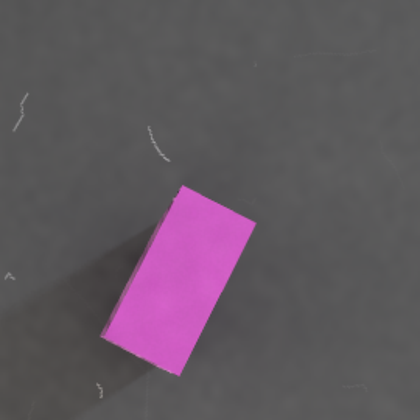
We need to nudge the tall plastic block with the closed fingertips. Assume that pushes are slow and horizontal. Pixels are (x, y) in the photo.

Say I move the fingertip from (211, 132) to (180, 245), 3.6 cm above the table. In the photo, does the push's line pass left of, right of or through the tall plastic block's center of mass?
Through it

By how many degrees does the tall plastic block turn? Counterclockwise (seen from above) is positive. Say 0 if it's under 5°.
0
